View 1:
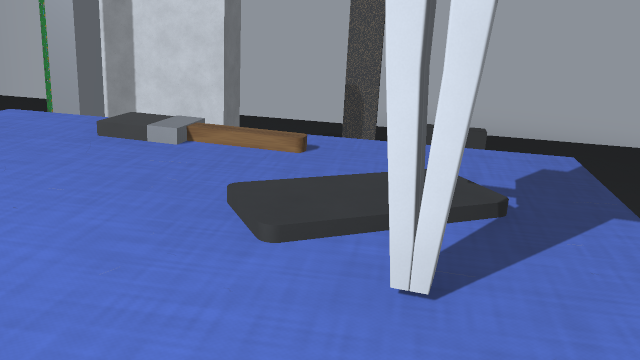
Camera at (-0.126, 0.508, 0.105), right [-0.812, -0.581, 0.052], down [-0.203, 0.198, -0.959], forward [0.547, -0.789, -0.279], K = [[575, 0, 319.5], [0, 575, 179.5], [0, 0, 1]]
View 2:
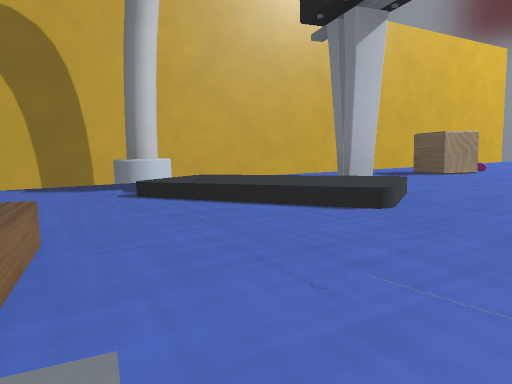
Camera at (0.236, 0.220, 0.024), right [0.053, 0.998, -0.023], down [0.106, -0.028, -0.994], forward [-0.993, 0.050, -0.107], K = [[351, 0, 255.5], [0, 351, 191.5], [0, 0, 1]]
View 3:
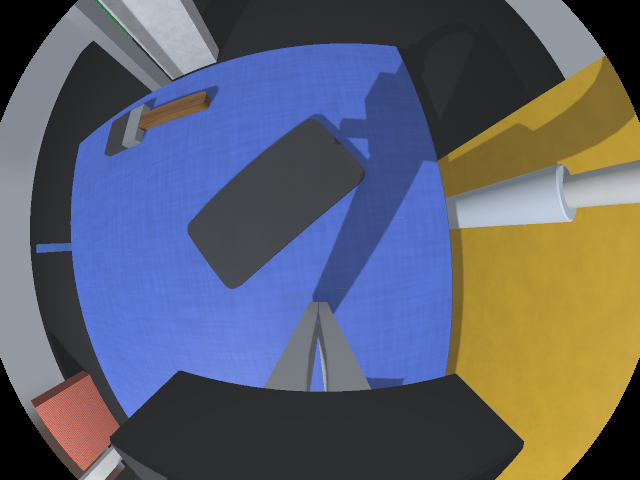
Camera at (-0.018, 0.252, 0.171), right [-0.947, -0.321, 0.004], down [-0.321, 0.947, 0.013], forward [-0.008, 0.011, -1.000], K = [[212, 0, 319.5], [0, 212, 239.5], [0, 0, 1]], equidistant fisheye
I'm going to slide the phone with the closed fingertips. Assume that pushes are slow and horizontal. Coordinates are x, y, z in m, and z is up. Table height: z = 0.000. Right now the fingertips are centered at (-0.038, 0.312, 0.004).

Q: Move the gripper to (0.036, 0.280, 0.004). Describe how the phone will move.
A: It slides, and turns clockwise by about 20° (seen from above).
